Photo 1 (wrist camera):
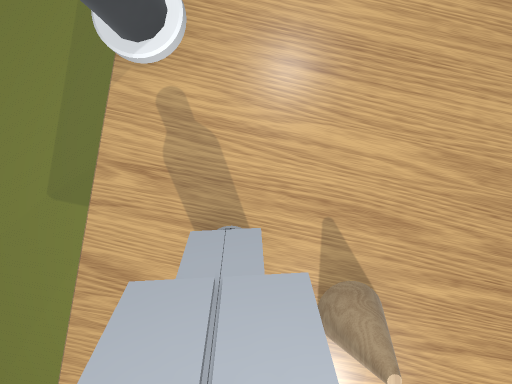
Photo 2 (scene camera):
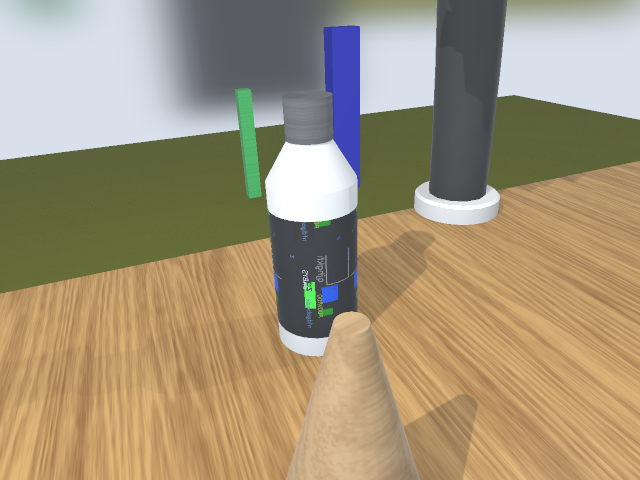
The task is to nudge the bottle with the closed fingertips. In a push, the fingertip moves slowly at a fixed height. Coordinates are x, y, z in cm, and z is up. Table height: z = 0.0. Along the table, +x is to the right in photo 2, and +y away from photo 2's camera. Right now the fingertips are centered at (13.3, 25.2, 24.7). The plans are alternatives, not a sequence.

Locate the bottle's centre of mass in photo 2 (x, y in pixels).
(314, 245)

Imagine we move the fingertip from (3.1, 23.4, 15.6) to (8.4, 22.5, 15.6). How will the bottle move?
It starts to tip over.

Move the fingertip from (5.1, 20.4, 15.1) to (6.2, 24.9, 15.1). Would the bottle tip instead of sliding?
Yes.
